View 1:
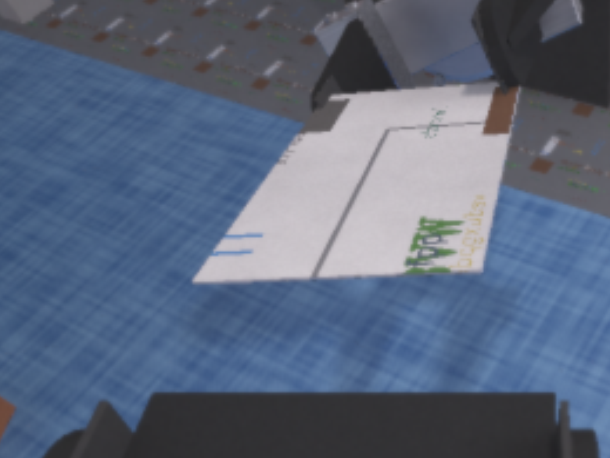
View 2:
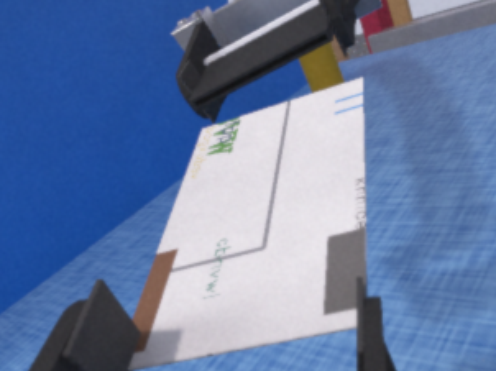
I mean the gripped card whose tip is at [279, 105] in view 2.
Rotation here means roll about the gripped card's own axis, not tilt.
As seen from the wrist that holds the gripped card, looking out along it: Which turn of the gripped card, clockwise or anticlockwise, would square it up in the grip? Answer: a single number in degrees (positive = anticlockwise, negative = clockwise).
-18
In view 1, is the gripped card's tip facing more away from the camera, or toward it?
Toward
